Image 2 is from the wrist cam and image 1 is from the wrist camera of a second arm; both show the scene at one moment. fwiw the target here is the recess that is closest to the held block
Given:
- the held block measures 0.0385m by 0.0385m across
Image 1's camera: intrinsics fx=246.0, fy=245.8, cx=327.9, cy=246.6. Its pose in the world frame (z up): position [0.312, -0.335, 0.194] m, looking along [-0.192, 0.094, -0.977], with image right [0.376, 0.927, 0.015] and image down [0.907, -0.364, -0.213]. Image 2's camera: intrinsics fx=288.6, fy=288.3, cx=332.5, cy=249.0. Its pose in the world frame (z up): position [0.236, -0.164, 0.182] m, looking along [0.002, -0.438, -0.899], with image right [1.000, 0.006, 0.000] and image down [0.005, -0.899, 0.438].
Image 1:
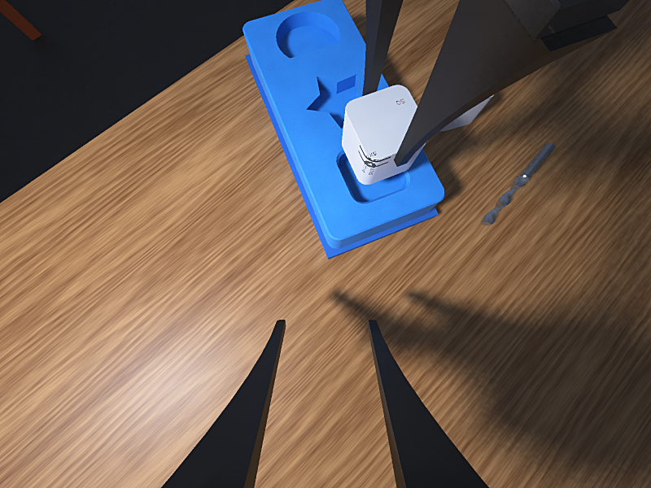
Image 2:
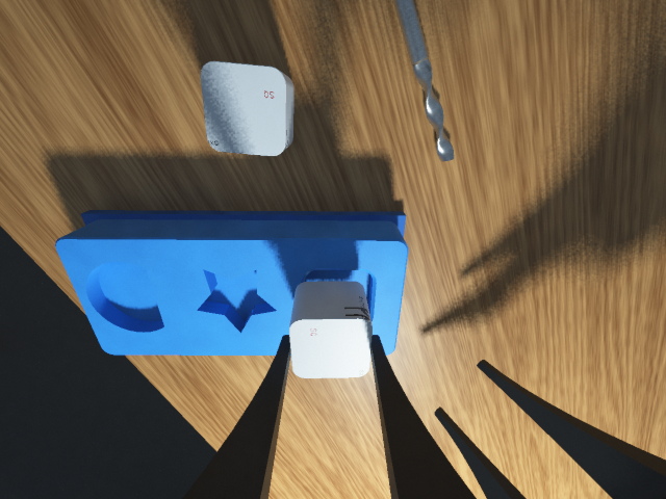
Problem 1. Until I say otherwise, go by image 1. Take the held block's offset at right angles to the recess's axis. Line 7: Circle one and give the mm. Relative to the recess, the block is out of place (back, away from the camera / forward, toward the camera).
Back, away from the camera, 5.2 mm

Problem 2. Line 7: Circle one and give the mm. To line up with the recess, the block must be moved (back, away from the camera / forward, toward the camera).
Forward, toward the camera, 5.2 mm

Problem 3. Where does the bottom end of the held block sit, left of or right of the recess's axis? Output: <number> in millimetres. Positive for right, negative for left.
-1.8

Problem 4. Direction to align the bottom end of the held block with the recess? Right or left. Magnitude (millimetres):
Right, 1.8 mm
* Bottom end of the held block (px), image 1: [376, 152]
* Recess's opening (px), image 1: [373, 169]
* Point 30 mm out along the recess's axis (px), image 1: [382, 142]
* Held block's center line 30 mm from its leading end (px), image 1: [387, 121]
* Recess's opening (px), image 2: [338, 300]
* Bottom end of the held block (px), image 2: [330, 309]
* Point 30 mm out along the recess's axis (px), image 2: [339, 334]
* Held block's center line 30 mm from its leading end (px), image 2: [331, 348]
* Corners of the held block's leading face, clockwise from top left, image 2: [294, 281], [365, 280], [362, 334], [298, 335]
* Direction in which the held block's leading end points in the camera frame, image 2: [-0.02, -0.45, 0.89]
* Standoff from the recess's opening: 11.5 mm
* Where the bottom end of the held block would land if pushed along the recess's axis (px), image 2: [330, 297]
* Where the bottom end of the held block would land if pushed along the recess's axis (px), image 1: [372, 162]

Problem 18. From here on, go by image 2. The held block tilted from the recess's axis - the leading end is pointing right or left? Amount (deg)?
Left, 1.3°

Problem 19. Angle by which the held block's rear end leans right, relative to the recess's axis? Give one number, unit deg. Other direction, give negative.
1.3
